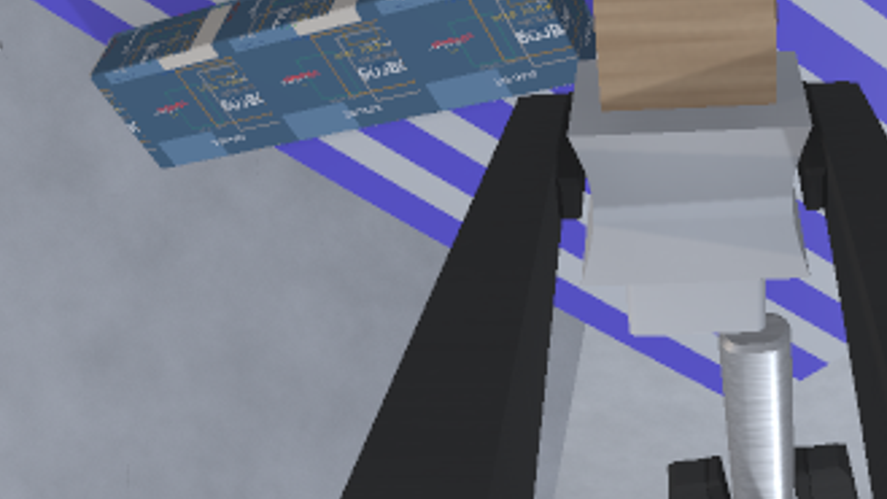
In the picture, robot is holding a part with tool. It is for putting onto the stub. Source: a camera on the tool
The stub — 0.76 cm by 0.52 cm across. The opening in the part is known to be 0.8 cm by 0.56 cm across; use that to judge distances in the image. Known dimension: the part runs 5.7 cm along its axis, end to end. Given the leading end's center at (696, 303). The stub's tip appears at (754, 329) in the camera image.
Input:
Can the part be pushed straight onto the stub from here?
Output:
Not yet. Swing the part's back end 3.2 degrees left and 16.1 degrees closer to the camera, pivoting on its leading end. Move the part 6 mm right and 3 mm closer to the camera. Then push it straight on.
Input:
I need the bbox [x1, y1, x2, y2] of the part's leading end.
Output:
[629, 270, 765, 338]
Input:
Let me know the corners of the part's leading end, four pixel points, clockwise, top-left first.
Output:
(631, 275), (758, 270), (765, 333), (629, 338)
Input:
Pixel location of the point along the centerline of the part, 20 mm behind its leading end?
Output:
(689, 133)
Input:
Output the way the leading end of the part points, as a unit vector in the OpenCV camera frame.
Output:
[0.07, 0.91, 0.40]
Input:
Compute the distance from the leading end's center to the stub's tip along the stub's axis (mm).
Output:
2
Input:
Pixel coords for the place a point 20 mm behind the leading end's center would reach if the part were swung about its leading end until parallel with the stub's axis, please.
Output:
(680, 170)
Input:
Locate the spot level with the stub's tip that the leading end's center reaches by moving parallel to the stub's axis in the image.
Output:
(697, 314)
